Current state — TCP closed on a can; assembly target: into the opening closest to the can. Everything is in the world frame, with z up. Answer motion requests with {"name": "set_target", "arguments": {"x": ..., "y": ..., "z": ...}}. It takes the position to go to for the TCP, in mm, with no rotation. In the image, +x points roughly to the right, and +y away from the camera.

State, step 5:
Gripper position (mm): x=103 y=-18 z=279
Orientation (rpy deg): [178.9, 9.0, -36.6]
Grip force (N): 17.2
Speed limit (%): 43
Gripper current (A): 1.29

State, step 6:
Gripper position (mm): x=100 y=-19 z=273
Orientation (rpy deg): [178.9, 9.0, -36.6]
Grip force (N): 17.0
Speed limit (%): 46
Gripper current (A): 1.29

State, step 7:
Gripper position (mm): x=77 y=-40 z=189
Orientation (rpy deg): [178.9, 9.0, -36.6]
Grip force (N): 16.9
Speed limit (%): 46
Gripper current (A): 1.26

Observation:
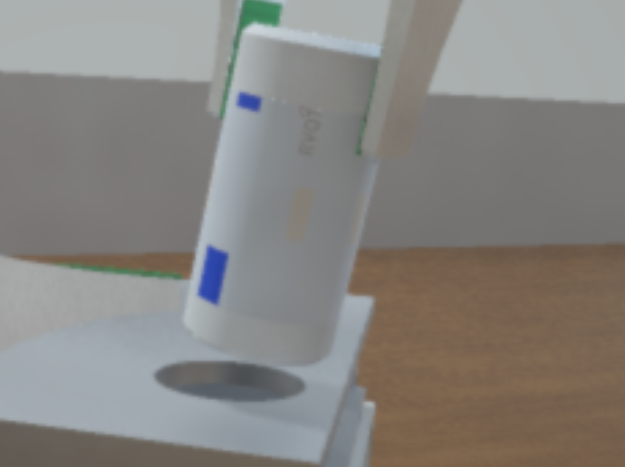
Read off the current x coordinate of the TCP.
77
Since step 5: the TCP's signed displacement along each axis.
x=-26 y=-22 z=-90
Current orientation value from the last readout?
[178.9, 9.0, -36.6]
